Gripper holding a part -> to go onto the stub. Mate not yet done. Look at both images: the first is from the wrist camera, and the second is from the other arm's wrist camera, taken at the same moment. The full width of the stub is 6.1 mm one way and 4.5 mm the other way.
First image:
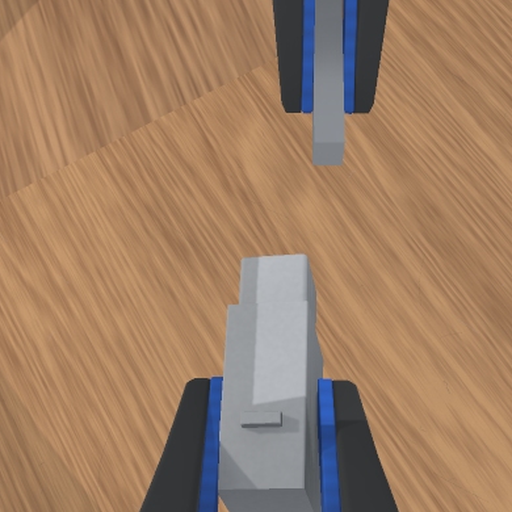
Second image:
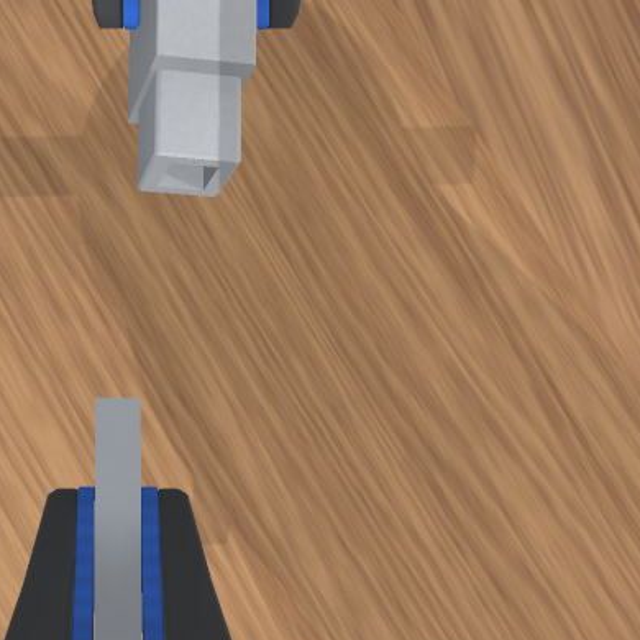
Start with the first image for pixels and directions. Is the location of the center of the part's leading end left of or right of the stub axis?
left
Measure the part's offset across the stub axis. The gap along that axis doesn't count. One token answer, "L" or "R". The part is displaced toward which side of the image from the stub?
L
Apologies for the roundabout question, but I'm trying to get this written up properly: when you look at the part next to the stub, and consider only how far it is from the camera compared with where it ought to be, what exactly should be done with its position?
Move it farther from the camera
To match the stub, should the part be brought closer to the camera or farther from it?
Farther
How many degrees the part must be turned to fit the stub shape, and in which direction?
10° clockwise
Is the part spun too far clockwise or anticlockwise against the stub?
anticlockwise
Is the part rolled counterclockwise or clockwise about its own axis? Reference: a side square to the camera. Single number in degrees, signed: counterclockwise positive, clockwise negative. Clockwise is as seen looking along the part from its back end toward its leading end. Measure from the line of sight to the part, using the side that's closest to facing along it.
10
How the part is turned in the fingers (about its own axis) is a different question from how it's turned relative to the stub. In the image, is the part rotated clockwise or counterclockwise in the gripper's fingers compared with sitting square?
counterclockwise
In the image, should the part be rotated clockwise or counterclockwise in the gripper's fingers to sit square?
clockwise
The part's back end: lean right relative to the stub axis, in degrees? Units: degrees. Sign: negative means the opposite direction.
-1
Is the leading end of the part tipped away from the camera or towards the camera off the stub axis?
away
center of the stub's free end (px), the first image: (328, 154)
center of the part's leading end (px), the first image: (279, 275)
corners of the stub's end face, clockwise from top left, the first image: (314, 142), (345, 142), (342, 165), (312, 165)
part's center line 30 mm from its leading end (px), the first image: (272, 486)
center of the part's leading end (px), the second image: (187, 177)
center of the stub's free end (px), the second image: (117, 406)
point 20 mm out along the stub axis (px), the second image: (117, 227)
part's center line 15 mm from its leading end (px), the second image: (189, 43)
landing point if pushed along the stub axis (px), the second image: (190, 391)
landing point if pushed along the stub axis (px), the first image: (281, 132)
